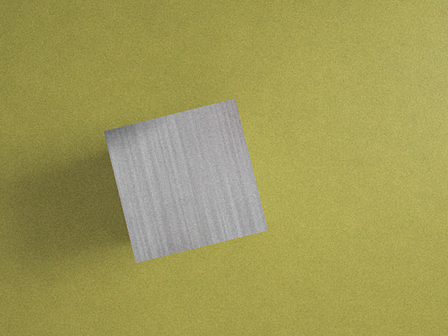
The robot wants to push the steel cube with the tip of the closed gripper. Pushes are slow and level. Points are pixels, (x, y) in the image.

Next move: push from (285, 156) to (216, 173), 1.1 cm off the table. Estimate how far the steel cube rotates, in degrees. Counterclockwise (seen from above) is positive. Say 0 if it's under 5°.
0
